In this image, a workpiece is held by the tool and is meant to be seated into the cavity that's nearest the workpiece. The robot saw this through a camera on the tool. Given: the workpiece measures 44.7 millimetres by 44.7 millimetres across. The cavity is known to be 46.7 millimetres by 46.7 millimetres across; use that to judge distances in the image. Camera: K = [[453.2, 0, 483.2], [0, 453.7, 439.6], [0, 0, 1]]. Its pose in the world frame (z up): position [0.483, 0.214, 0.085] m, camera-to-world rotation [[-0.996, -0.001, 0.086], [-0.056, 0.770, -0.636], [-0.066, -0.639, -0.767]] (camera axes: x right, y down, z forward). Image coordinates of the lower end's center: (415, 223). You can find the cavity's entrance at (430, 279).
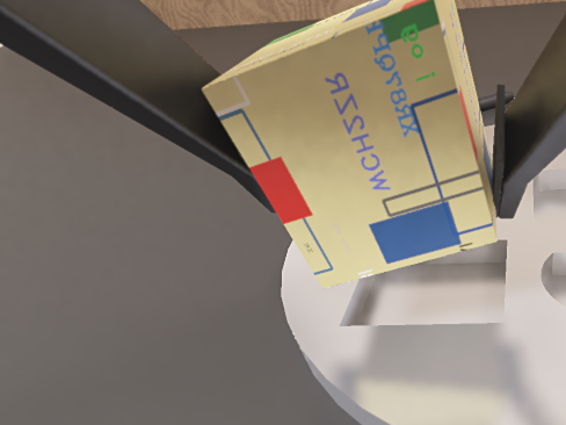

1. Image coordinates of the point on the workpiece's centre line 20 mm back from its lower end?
(383, 141)
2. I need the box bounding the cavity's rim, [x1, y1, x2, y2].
[339, 239, 507, 326]
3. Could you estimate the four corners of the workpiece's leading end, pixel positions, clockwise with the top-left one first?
(355, 210), (493, 167), (497, 241), (323, 288)
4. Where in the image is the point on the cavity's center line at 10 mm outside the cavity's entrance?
(425, 248)
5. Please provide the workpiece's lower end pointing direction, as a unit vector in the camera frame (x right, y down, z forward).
[0.27, 0.62, 0.74]
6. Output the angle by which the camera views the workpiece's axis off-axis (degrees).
69
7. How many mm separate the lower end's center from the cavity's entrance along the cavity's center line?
19.9 mm
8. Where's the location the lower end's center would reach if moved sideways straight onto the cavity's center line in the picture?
(419, 213)
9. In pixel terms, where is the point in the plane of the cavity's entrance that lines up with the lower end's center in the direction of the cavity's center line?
(427, 289)
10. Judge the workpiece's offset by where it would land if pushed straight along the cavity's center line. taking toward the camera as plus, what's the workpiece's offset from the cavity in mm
+5.4 mm
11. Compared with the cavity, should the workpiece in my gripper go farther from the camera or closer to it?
It should go farther from the camera.
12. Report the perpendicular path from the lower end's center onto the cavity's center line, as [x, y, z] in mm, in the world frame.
[-0.4, -5.7, 0.0]
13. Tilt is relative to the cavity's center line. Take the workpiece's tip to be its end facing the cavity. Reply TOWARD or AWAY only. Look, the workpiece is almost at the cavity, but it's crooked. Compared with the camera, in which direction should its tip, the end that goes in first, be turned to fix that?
AWAY
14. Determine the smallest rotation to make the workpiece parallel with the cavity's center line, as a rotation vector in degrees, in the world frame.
[0, -12, 0]
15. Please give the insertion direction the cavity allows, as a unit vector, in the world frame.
[0.00, 0.00, -1.00]
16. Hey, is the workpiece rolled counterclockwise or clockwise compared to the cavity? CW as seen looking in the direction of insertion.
counterclockwise
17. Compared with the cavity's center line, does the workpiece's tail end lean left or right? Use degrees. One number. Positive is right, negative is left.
-11
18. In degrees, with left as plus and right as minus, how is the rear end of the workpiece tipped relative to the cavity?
+11°
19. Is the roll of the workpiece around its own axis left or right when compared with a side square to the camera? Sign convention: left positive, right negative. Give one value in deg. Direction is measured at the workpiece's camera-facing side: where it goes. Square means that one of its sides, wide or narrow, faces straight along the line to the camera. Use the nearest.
+15
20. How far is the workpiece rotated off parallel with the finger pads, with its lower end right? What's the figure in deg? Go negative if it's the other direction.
+17
